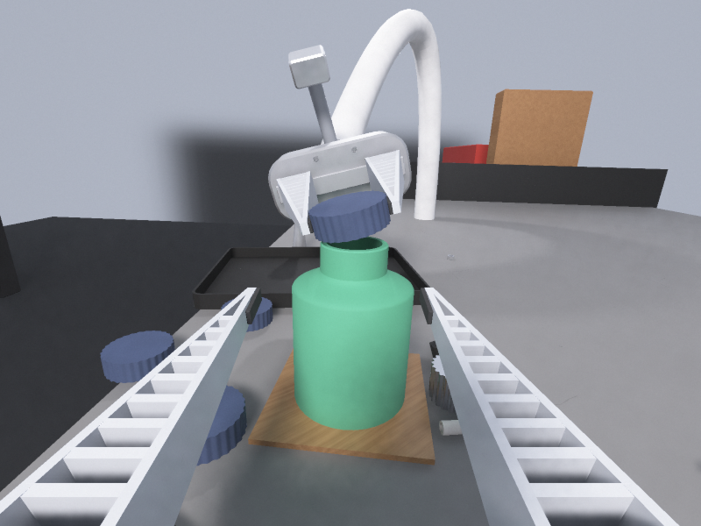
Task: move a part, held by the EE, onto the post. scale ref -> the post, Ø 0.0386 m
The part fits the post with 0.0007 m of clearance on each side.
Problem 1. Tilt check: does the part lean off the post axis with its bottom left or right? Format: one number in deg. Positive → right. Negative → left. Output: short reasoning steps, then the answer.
Bottom at (352, 227)
10 mm back along its center line: (348, 210)
If it were straight, that would be at (353, 209)
The difference has a component of 4.3 px left
At about 1.76 px/mm, that's 4.3 / 1.76 = 2.4 mm
Its top leans asin(2.4 / 10) = 14° that way, so its bottom points right
Answer: 14
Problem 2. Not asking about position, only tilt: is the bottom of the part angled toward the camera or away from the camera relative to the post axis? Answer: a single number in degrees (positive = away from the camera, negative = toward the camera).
7
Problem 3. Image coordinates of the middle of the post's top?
(354, 242)
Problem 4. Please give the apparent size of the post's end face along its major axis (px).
65 px
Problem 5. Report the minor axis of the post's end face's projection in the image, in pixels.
16 px
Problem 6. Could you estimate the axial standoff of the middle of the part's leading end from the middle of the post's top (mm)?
7.2 mm
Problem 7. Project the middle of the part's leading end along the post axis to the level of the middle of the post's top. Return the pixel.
(352, 239)
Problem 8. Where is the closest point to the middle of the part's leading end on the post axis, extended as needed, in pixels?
(354, 230)
